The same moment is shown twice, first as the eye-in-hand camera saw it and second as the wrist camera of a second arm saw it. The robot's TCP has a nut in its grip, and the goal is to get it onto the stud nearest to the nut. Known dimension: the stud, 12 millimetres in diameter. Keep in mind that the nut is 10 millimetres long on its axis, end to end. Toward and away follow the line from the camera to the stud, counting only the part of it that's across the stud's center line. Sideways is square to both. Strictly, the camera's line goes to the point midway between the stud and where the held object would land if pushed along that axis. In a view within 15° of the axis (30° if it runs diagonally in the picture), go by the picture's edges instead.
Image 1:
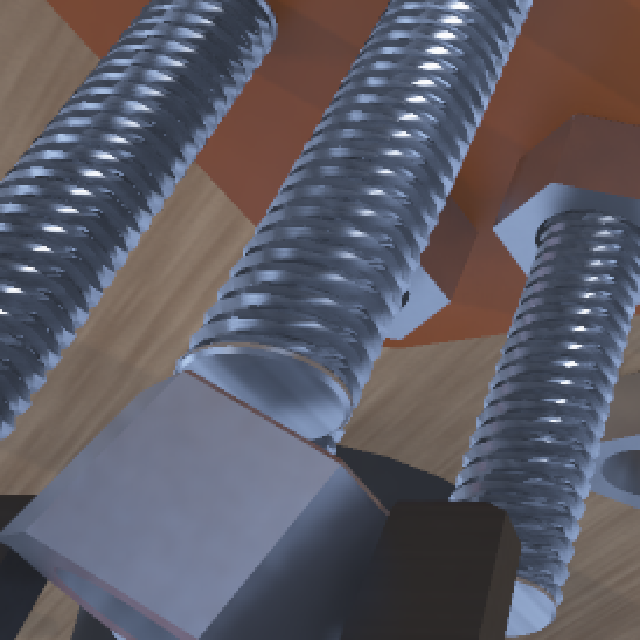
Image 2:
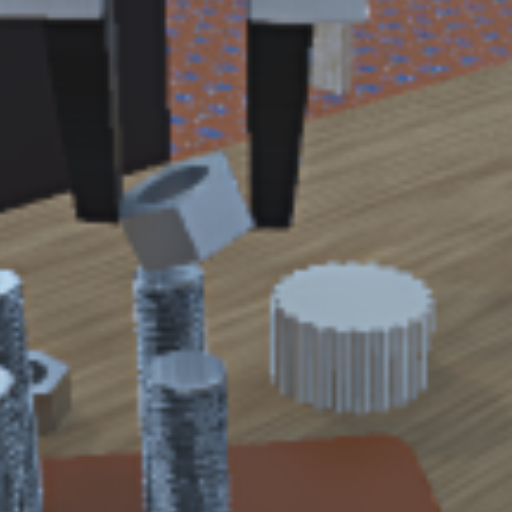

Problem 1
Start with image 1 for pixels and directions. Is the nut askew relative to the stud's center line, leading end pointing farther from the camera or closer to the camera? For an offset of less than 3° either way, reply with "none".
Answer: closer

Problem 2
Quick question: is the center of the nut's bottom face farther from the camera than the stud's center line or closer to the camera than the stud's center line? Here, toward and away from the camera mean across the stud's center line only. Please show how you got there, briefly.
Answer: Image 1: leading end at (286, 472), stud at (262, 399)
Image 2: leading end at (196, 239), stud at (168, 272)
Let g be the gap along the axis, d the offset away from image 1's camera, and s the offset to the right in image 1
s ≈ 3.4 mm
In image 1 it looks 3.5 mm out along the axis: 0.9 g + 0.45 d - 0.01 s = 3.5
In image 2 it looks 5.3 mm out along the axis: 0.91 g - 0.31 d - 0.28 s = 5.3
Solving: g = 5.7 mm, d = -3.5 mm
So: closer

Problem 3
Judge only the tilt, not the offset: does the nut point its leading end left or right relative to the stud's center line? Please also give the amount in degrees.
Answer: 17° right
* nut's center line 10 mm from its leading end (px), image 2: (172, 185)
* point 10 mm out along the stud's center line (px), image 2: (166, 216)
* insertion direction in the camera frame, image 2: [0.01, 0.89, 0.46]
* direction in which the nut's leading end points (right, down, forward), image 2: [0.38, 0.83, 0.41]
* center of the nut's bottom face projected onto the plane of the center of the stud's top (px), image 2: (197, 270)
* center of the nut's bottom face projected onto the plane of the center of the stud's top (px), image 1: (324, 390)
